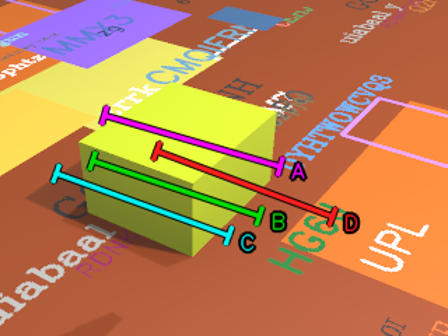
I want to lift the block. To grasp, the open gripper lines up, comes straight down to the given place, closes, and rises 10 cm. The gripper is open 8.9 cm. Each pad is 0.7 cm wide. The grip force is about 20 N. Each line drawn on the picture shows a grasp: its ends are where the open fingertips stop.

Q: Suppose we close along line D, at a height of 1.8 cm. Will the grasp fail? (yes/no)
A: yes
